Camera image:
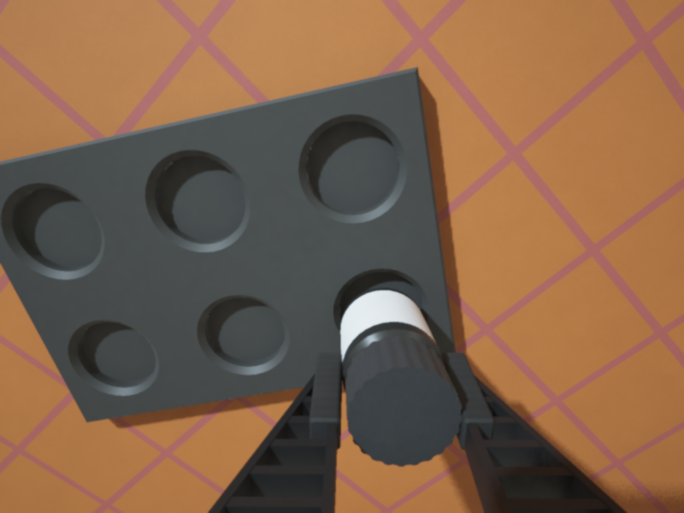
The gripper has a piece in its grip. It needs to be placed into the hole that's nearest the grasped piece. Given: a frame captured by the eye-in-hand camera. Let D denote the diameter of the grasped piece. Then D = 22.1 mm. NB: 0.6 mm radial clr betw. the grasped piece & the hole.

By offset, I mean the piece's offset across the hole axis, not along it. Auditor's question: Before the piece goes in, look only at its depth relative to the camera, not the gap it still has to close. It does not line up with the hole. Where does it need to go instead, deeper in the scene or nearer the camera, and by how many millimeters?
Nearer the camera, 2 mm

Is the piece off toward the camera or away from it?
away

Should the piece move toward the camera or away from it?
toward

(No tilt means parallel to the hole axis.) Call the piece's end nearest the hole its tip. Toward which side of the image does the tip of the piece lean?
Left

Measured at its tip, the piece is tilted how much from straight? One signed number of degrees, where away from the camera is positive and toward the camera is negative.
+6.0°
